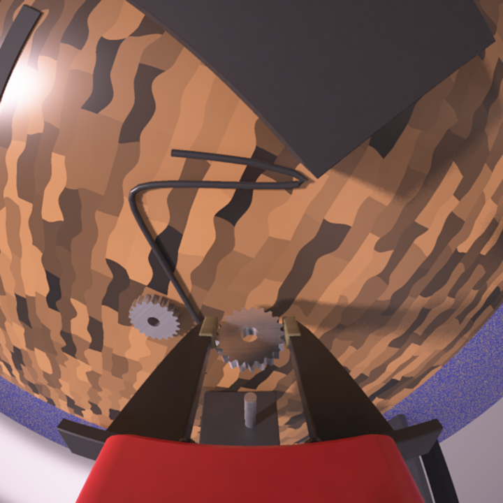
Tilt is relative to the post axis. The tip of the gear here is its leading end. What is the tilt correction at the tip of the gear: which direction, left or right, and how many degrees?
Left, 5°

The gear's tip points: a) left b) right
b

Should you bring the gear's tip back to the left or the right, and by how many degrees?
The left, 5°

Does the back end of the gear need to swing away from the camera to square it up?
Yes

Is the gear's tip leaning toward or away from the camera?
It's leaning away from the camera.
